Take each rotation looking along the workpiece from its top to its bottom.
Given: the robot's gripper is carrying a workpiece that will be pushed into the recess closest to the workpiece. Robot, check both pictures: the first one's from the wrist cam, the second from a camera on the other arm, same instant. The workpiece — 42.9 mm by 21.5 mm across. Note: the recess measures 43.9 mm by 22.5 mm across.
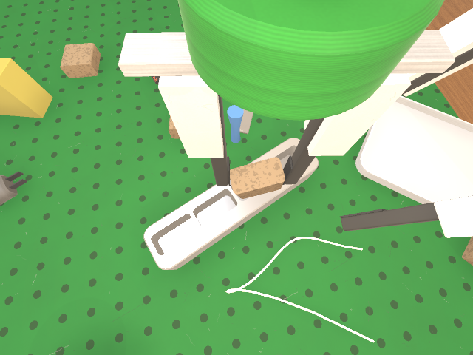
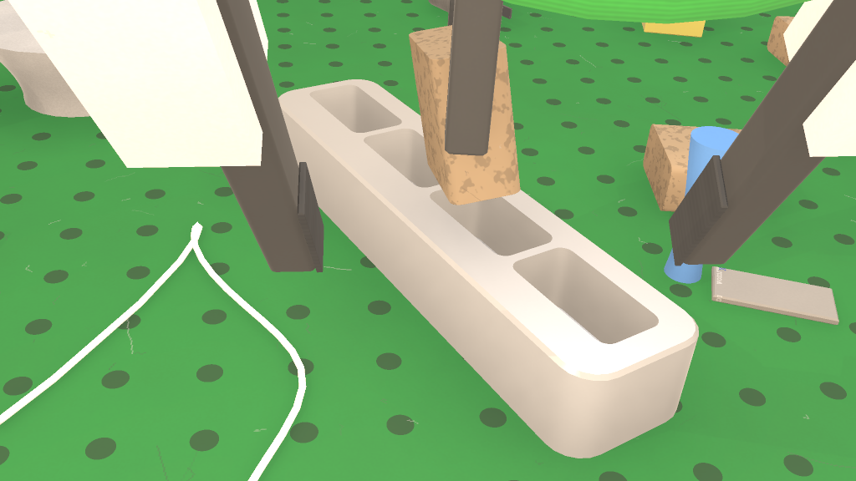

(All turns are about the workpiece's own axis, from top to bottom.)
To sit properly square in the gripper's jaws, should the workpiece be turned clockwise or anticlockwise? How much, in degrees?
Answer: 13° clockwise
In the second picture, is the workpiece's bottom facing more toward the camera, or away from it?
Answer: away
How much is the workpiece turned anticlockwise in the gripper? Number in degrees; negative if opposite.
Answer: +13
